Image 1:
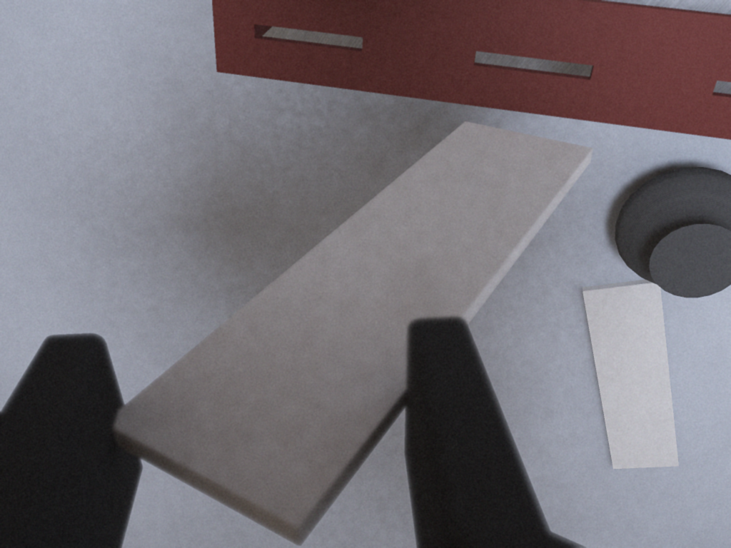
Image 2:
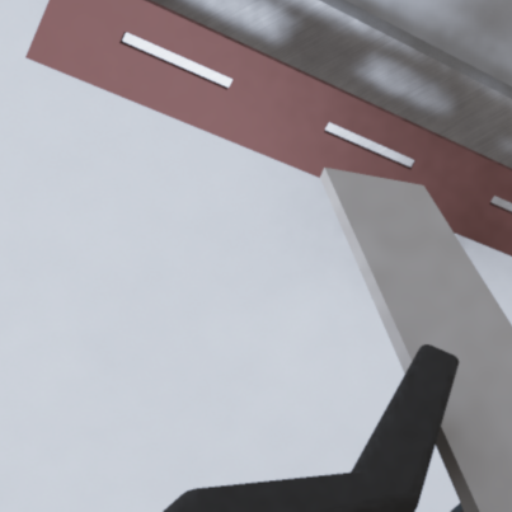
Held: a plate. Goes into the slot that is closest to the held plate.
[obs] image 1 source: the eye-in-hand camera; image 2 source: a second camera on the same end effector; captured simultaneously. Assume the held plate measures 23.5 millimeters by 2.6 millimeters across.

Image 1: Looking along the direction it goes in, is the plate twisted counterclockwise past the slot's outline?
Yes.

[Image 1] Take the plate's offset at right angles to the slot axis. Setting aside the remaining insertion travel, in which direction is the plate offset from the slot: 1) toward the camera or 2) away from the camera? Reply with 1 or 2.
2

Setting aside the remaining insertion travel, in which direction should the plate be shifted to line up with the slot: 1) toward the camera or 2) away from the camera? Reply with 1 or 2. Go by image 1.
1

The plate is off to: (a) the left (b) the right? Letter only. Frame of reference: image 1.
a

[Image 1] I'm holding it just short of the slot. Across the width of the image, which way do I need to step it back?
To the right.

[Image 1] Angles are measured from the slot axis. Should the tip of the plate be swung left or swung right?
It should be swung left.

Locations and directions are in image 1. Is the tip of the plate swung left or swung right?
It's swung right.

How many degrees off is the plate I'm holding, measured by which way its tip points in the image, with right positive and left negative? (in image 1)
20°
